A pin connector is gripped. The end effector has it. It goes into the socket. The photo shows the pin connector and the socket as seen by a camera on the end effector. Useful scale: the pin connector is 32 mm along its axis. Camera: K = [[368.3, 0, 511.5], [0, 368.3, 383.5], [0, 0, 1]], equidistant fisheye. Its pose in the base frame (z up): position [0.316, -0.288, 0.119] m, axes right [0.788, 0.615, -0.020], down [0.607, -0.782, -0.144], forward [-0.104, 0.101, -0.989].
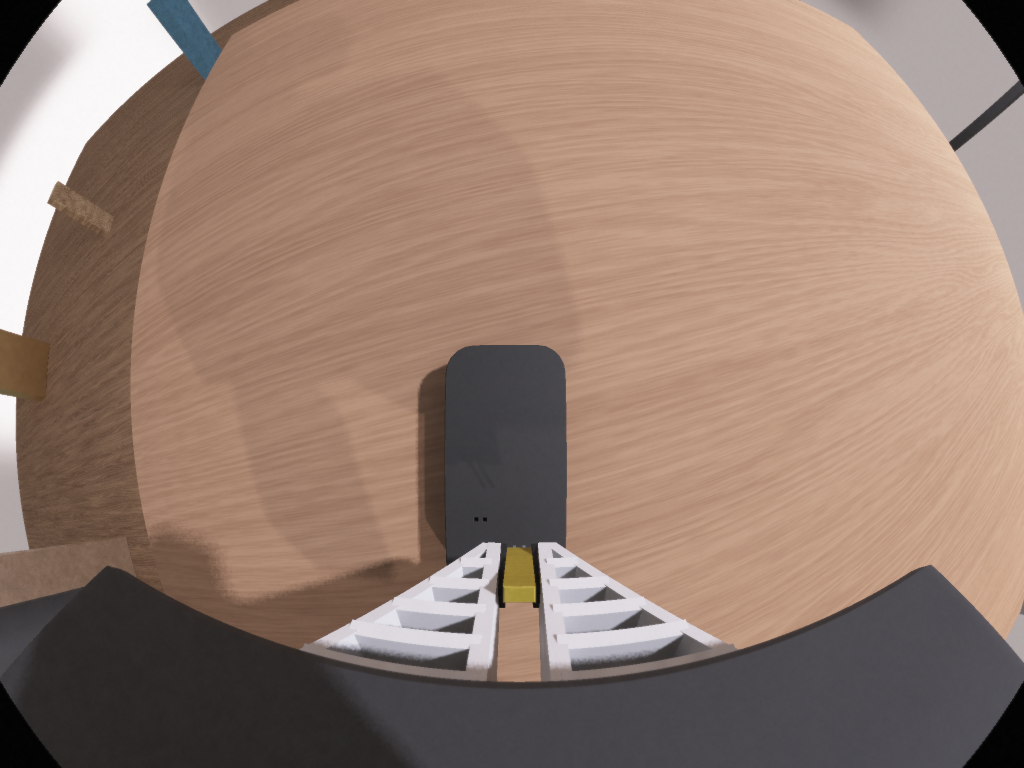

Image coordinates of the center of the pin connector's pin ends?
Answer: (519, 546)

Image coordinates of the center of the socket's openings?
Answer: (480, 519)

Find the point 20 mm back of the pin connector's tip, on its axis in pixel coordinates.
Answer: (519, 572)

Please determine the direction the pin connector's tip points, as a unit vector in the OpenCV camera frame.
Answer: [0.02, 0.14, 0.99]

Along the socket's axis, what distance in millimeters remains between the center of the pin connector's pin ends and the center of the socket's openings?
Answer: Hard to tell when looking along the axis: roughly 6 to 18 mm. A side view would settle it.

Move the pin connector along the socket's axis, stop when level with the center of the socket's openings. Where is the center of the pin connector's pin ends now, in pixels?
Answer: (519, 536)

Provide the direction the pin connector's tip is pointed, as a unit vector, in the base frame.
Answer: [0.00, 0.00, -1.00]

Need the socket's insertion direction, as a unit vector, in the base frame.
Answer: [0.00, 0.00, -1.00]

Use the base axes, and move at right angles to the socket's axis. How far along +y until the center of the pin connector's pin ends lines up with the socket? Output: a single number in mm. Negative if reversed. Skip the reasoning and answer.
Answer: -3.1

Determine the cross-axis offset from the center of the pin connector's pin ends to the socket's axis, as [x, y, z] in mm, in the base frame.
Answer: [-12.4, -3.1, 0.0]

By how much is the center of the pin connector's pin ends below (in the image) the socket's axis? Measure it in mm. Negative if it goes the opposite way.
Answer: 5.2

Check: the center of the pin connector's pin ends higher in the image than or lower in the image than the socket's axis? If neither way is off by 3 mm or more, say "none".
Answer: Lower
